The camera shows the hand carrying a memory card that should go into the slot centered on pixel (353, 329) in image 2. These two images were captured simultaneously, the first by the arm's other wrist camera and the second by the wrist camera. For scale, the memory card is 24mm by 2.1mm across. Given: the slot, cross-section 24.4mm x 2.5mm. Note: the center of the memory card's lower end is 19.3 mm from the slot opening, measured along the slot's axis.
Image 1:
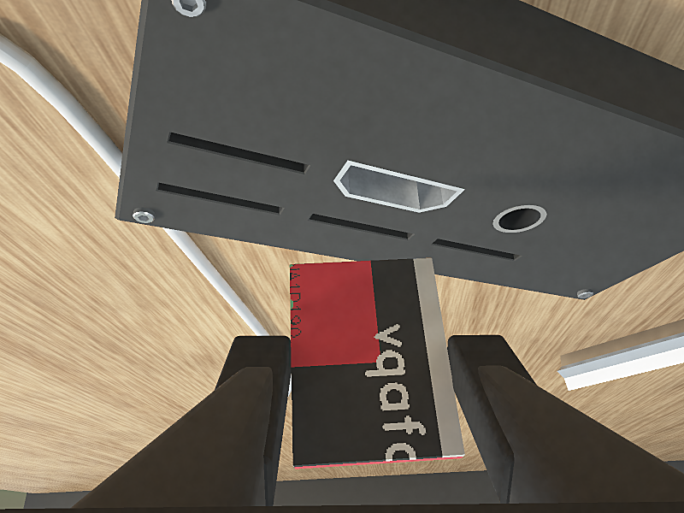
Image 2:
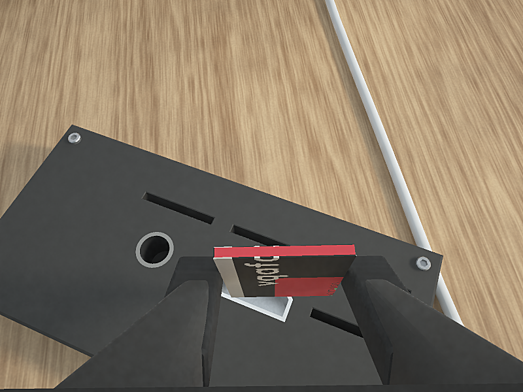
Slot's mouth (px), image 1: [241, 154]
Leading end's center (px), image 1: [360, 263]
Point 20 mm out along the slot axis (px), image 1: [235, 254]
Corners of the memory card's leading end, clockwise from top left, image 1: [289, 263], [431, 257], [429, 263], [290, 269]
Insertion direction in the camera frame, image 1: [-0.04, -0.88, 0.47]
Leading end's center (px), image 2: [281, 292]
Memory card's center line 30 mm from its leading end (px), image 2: [284, 254]
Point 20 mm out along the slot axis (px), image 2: [370, 314]
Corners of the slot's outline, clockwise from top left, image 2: [312, 308], [398, 342], [396, 351], [309, 316]
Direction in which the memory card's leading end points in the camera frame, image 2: [0.03, 0.43, 0.90]
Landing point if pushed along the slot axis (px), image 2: [279, 309]
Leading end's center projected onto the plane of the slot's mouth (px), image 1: [355, 171]
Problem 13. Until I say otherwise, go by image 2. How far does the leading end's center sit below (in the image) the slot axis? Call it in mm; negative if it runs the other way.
-5
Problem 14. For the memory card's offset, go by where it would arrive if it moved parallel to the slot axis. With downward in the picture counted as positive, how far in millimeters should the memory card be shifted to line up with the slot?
+5 mm
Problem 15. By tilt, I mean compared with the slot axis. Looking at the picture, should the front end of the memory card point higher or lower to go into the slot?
lower
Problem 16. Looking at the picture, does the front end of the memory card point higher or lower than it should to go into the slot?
higher
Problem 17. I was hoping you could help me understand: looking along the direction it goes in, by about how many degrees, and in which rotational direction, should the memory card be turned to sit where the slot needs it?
23° clockwise
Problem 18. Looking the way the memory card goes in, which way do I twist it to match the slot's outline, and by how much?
Clockwise, 23°
